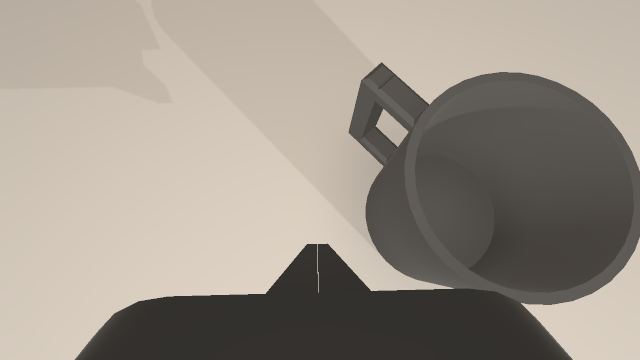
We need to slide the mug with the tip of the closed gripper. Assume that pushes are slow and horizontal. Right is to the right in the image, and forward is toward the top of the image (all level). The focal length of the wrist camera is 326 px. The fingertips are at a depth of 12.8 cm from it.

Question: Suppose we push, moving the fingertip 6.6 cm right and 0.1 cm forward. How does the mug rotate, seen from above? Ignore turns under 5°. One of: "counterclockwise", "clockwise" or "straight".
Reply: counterclockwise
